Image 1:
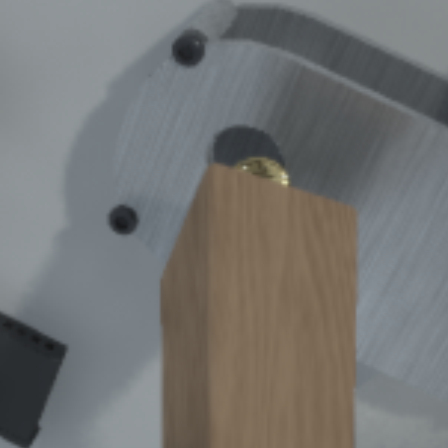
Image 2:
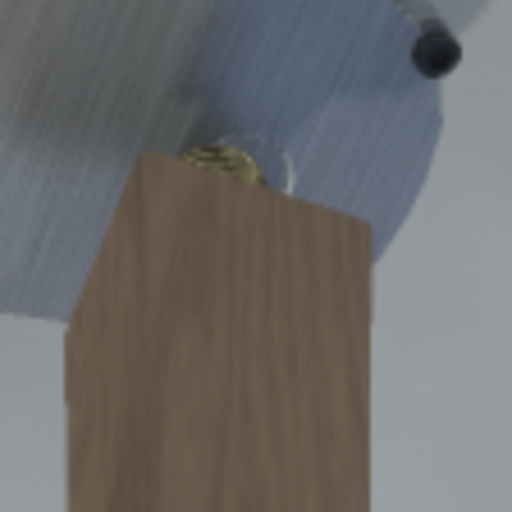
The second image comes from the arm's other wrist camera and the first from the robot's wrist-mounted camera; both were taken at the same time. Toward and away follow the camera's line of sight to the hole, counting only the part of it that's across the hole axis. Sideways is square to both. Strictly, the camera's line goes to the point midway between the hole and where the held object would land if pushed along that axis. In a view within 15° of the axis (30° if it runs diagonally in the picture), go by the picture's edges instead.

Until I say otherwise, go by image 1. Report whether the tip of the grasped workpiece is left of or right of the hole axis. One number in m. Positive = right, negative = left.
+0.0033
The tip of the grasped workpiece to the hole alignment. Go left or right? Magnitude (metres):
left, 0.0033 m
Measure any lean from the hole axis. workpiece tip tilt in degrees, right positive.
-15
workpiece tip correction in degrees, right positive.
15
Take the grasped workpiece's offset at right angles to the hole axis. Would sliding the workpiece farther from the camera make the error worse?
Yes
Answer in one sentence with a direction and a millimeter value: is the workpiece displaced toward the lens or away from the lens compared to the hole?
It is displaced 0.8 mm away from the lens.
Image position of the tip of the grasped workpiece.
(257,184)
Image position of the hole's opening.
(245,161)
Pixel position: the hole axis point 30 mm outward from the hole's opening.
(186,259)
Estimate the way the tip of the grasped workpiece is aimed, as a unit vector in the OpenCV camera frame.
[0.00, -0.52, 0.86]
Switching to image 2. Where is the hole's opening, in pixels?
(234,188)
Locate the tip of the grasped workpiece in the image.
(215,187)
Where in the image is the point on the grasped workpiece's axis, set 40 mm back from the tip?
(216,445)
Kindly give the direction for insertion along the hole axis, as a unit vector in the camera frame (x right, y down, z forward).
[-0.25, -0.56, 0.79]
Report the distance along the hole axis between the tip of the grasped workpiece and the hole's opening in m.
0.0025 m
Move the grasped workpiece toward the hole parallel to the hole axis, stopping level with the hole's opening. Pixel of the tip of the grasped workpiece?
(208,172)
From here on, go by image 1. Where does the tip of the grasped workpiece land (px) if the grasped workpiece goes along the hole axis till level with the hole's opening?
(262,176)
